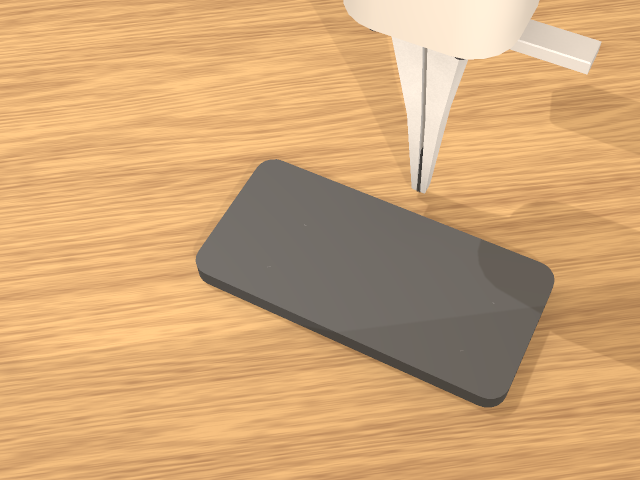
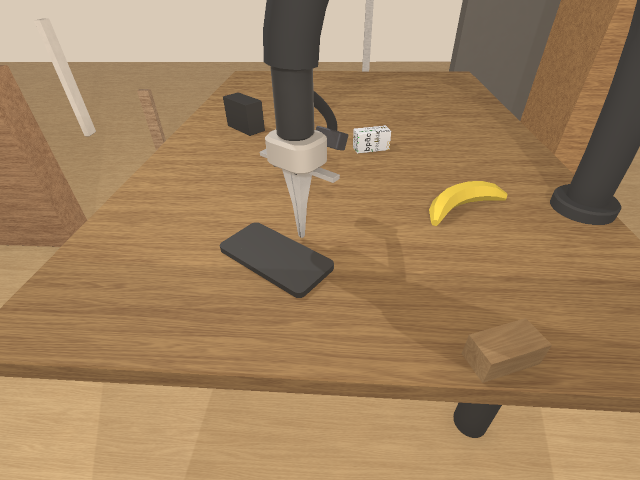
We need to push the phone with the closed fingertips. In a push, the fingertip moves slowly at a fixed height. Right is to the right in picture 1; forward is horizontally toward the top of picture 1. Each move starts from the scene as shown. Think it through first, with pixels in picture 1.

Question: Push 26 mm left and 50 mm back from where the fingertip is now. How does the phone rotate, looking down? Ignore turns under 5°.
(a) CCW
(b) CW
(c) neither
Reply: Center of mass: [372, 273]
Path: [420, 187] to [370, 276]
The line of the push goes through the center of mass.
That leaves almost no lever to turn it.
Answer: c

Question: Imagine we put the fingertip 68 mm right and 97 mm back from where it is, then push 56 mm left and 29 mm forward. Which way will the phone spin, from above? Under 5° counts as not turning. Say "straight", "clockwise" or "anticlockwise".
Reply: Center of mass: [372, 273]
Path: [597, 368] to [458, 310]
Looking along the push, its line passes 1 mm left of the center of mass.
That leaves almost no lever to turn it.
Answer: straight

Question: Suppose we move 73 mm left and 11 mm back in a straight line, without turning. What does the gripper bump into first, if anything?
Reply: Path of the gripper's tip: [420, 187] to [269, 209]
Height above the table: 4 mm to 4 mm
After 27 mm, a finger hits the phone at [363, 193].
Answer: The phone

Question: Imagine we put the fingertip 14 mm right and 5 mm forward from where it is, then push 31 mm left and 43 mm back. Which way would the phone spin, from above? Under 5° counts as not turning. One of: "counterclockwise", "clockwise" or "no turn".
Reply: Center of mass: [372, 273]
Path: [449, 178] to [388, 252]
The line of the push goes through the center of mass.
That leaves almost no lever to turn it.
Answer: no turn

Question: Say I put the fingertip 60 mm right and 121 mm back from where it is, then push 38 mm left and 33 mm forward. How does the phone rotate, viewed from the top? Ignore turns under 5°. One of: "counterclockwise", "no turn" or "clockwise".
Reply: Center of mass: [372, 273]
Path: [587, 424] to [485, 352]
The line of the push goes through the center of mass.
That leaves almost no lever to turn it.
Answer: no turn

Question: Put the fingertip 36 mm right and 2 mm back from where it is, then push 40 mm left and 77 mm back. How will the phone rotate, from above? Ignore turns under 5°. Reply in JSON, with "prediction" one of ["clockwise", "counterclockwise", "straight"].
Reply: Center of mass: [372, 273]
Path: [496, 190] to [424, 333]
Looking along the push, its line passes 33 mm left of the center of mass.
Pushing on the left turns it clockwise.
Answer: {"prediction": "clockwise"}
